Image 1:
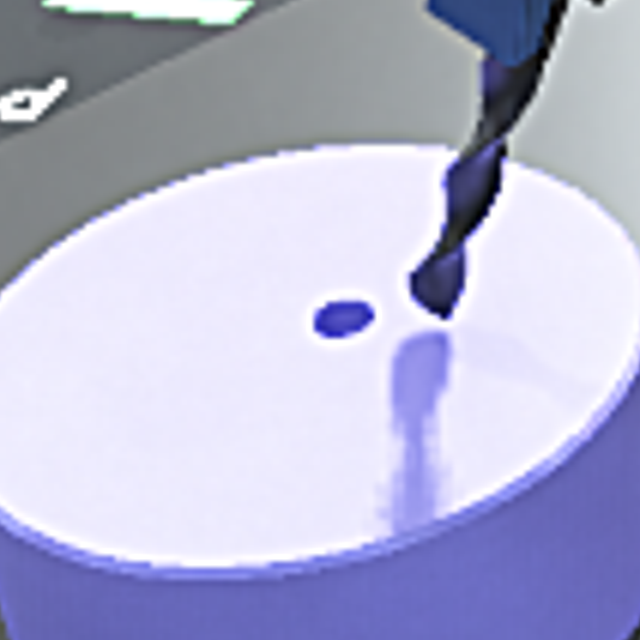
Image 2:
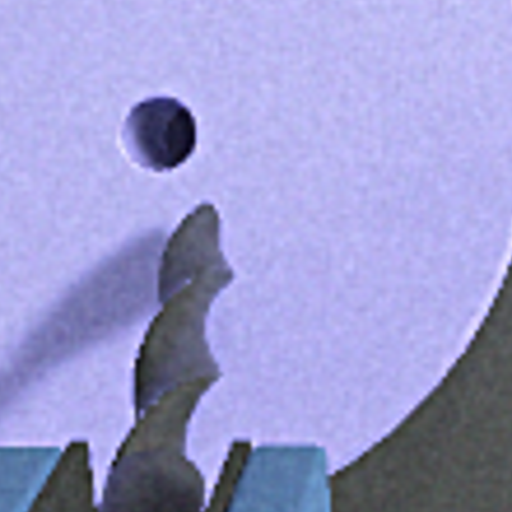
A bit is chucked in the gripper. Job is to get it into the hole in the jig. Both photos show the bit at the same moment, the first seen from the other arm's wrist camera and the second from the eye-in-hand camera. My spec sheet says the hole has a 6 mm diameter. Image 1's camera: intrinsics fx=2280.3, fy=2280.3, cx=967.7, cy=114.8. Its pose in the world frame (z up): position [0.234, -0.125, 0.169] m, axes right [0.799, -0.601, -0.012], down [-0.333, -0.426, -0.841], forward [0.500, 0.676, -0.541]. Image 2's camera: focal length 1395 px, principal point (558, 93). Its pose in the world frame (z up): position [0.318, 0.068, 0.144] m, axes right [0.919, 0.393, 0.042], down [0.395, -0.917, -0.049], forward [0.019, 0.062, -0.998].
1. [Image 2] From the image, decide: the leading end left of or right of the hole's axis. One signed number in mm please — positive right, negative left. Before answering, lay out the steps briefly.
Leading end at (205, 234), hole at (158, 134)
Gap along the axis ≈ 2.1 mm
Pushed straight in, it lands at (210, 232)
Its miss has a component of 54.2 px right
Scale that way ≈ 12.46 px/mm
Offset = 54.2 / 12.46 = 4.3 mm
Final answer: 4.3
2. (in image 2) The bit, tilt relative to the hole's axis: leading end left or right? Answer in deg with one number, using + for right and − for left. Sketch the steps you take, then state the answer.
Leading end at (205, 234)
30 mm back along its center line: (162, 451)
If it were straight, that would be at (96, 260)
The difference has a component of 58.1 px right
At about 17.23 px/mm, that's 58.1 / 17.23 = 3.4 mm
Its tail end leans asin(3.4 / 30) = 7° that way, so its leading end points left
Final answer: -7
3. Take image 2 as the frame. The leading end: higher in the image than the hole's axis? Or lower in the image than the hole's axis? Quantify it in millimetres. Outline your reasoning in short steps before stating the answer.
Leading end at (205, 234), hole at (158, 134)
Gap along the axis ≈ 2.1 mm
Pushed straight in, it lands at (210, 232)
Its miss has a component of 98.4 px down in the image
Scale that way ≈ 12.36 px/mm
Offset = 98.4 / 12.36 = 8.0 mm
Final answer: lower, 8.0 mm
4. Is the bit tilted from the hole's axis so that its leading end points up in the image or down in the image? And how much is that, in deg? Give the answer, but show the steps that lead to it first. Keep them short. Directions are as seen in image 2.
Leading end at (205, 234)
30 mm back along its center line: (162, 451)
If it were straight, that would be at (96, 260)
The difference has a component of 196.5 px down in the image
At about 17.17 px/mm, that's 196.5 / 17.17 = 11.4 mm
Its tail end leans asin(11.4 / 30) = 22° that way, so its leading end points up in the image
Final answer: up, 22°
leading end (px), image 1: (429, 301)
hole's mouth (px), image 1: (342, 318)
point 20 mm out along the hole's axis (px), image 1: (309, 152)
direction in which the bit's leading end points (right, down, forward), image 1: [-0.38, 0.73, 0.58]
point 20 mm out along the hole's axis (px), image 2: (84, 128)
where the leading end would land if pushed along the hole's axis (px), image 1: (432, 318)
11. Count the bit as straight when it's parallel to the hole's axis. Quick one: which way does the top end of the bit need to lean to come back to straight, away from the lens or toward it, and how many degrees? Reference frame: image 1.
Away from the lens, 13°
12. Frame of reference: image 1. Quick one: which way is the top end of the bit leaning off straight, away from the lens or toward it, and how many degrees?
Toward the lens, 13°
